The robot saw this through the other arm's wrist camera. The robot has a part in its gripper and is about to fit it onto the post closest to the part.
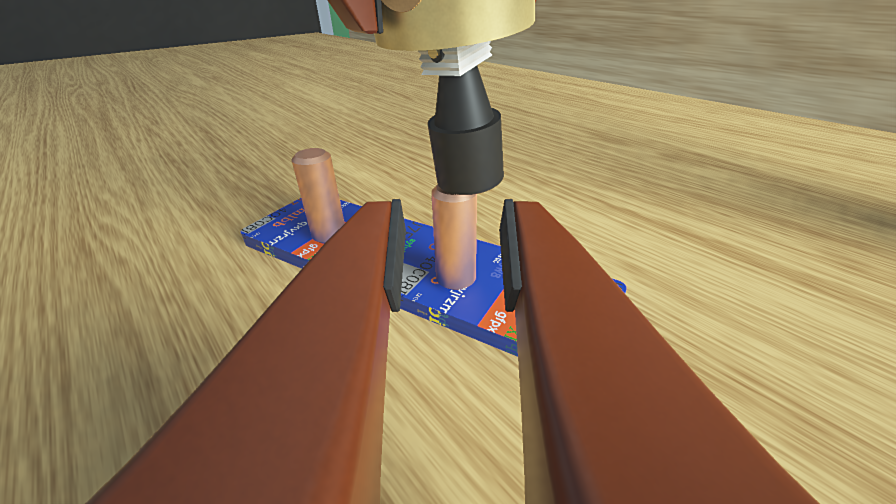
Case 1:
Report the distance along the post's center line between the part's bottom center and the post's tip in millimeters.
2.6 mm

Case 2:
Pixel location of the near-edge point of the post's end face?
(453, 194)

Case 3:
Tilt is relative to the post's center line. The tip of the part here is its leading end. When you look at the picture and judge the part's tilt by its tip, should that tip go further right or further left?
The tip should go further left.

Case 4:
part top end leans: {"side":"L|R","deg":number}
{"side":"L","deg":5.9}

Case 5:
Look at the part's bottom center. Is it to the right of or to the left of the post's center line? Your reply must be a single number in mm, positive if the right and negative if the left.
6.0

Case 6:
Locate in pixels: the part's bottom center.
(470, 178)

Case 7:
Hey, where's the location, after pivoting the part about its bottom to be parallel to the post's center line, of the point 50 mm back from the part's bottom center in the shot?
(471, 24)

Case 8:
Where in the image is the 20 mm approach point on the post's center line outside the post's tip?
(453, 133)

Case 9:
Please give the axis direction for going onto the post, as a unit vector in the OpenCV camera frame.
[0.02, 0.82, 0.57]

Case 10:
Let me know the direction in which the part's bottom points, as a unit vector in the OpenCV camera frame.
[0.12, 0.78, 0.62]

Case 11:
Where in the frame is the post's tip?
(454, 186)

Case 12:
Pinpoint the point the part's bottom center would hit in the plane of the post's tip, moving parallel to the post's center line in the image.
(470, 184)

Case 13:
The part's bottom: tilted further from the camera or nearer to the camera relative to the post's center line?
further

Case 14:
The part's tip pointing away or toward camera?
away

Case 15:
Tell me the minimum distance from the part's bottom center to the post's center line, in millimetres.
6.3 mm
